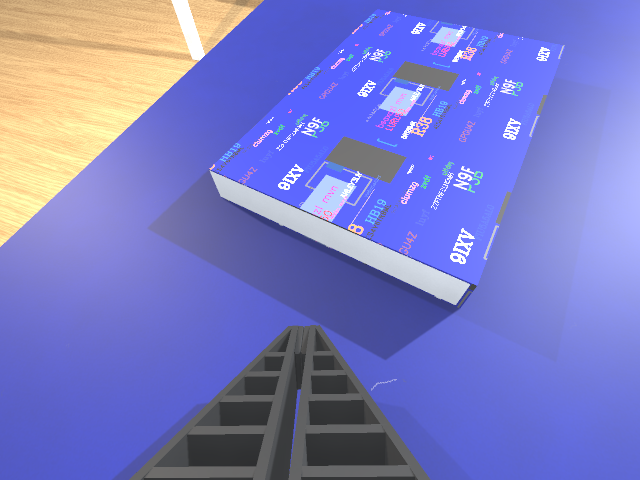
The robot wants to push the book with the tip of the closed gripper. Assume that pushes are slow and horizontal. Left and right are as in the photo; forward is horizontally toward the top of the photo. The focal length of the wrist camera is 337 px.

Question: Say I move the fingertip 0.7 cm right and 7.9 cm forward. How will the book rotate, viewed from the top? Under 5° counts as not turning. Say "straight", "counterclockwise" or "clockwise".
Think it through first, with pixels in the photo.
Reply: The push goes from (305, 342) to (324, 174).
In the photo, it goes mostly up.
The center of mass is at (406, 115). Projected to the push's height, it's at (408, 107).
The push's line passes left of the center of mass.
Pushing up, left of the center of mass, turns it clockwise.
Answer: clockwise
